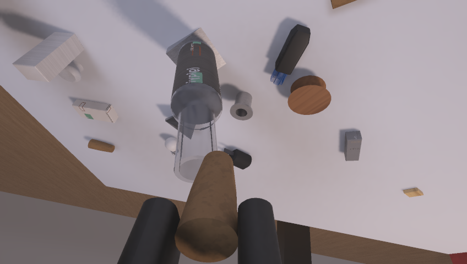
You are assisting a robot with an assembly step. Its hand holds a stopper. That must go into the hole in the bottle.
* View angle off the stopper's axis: 33.0°
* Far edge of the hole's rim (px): (198, 180)
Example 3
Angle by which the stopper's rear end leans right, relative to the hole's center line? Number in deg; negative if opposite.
-8.7
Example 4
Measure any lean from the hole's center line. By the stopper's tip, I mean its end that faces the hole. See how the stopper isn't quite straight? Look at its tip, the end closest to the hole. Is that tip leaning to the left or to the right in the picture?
Right
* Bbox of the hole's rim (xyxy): [179, 159, 214, 180]
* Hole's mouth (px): (197, 170)
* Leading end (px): (217, 163)
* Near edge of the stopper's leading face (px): (218, 150)
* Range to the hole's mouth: 10.2 cm
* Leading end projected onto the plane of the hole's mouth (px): (217, 155)
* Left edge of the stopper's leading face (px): (202, 163)
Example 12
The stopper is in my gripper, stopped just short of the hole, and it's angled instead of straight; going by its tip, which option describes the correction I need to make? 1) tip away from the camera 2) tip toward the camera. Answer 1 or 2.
2
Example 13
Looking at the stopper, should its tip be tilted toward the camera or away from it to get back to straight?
toward
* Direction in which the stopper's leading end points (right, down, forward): [0.01, -0.40, 0.91]
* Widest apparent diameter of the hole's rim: 35 px
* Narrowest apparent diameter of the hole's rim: 21 px
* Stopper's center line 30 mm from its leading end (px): (209, 218)
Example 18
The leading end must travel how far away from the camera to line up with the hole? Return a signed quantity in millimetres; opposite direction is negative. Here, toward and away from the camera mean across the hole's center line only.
+9.8
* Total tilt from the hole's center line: 20.7°
